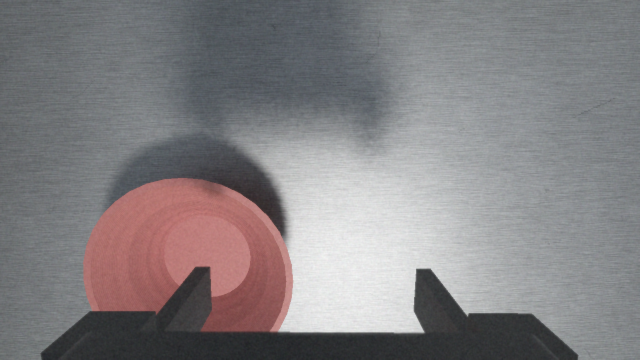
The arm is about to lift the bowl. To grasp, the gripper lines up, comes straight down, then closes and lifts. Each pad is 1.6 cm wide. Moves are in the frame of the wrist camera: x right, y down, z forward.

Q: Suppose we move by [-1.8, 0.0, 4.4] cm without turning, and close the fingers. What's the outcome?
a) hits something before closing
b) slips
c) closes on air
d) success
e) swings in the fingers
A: c

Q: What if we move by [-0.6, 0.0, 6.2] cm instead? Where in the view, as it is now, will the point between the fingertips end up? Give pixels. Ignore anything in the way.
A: [304, 251]

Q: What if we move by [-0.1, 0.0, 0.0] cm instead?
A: [311, 288]

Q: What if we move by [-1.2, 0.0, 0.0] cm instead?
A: [278, 288]

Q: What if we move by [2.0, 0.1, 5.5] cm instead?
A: [355, 256]

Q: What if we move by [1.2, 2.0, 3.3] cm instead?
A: [342, 310]

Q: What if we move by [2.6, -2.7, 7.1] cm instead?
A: [363, 200]

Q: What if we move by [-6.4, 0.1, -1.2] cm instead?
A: [110, 303]
